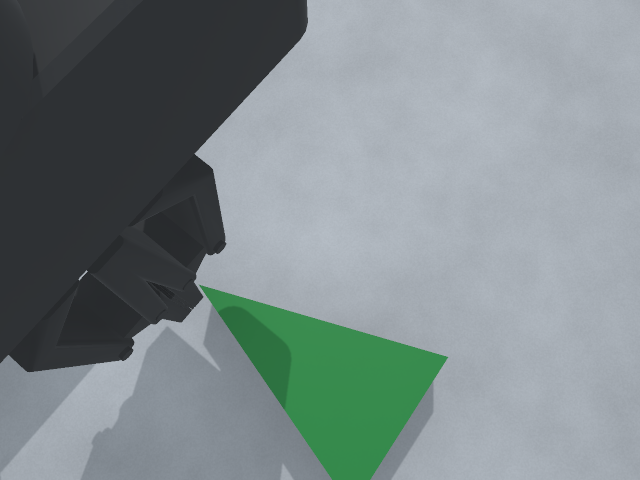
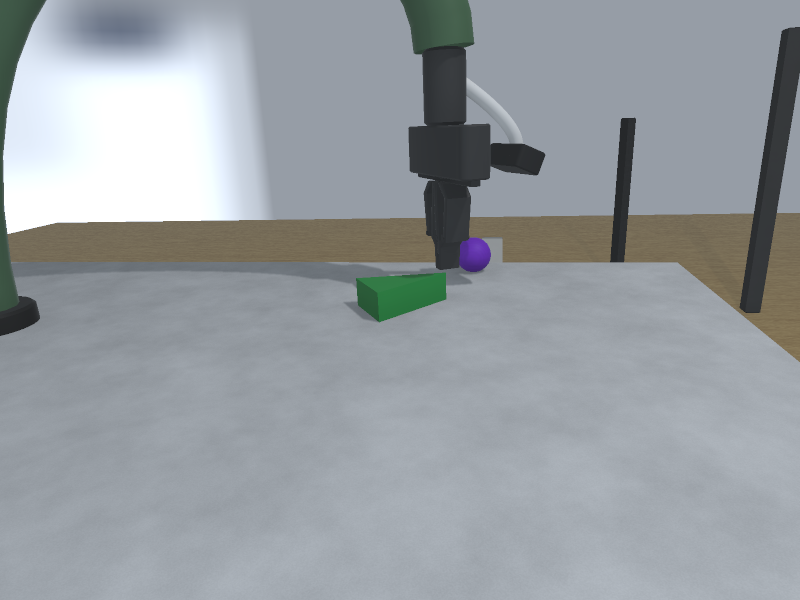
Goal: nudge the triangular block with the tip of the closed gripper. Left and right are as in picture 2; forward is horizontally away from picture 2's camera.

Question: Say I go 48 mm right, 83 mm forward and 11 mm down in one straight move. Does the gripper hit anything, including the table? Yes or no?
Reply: Yes
